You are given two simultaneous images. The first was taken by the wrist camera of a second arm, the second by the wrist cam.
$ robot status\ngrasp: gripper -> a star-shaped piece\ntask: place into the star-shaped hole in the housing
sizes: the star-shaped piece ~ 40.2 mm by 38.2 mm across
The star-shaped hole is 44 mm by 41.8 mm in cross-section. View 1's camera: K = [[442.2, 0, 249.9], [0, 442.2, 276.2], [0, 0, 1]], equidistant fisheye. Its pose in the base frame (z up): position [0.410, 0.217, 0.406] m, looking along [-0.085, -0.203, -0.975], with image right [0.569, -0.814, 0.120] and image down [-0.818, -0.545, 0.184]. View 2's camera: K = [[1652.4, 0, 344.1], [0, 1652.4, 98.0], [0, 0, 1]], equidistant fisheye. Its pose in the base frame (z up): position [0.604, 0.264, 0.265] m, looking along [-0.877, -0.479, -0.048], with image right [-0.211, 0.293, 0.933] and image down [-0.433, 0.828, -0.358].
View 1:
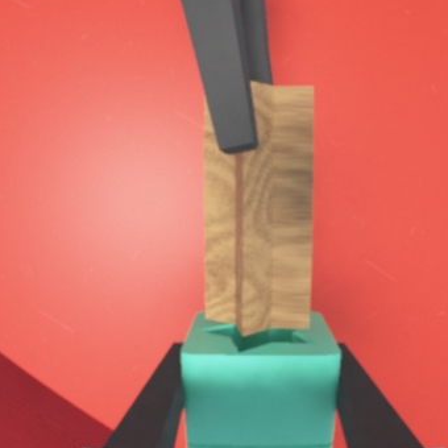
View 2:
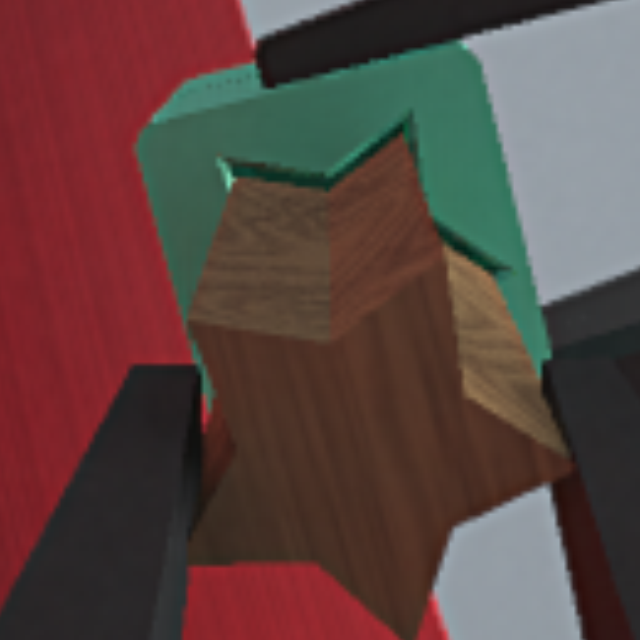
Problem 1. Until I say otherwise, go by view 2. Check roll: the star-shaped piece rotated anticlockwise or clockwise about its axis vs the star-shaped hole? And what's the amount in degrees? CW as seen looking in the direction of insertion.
0°

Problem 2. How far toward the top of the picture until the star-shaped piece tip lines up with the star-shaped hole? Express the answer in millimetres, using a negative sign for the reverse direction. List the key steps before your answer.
Tip at [348, 268], star-shaped hole at [348, 263]
Gap along the axis ≈ 4.7 mm
Pushed straight in, it lands at [347, 261]
Its miss has a component of 1.6 px toward the top of the picture
Scale that way ≈ 6.63 px/mm
Offset = 1.6 / 6.63 = 0.2 mm
Answer: -0.2
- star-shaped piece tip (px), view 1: [260, 318]
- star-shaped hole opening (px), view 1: [259, 330]
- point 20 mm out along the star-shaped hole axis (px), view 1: [260, 279]
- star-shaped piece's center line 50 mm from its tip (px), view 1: [261, 186]
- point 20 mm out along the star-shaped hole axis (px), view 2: [350, 293]
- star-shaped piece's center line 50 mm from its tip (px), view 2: [354, 360]
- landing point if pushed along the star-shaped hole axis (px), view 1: [260, 330]
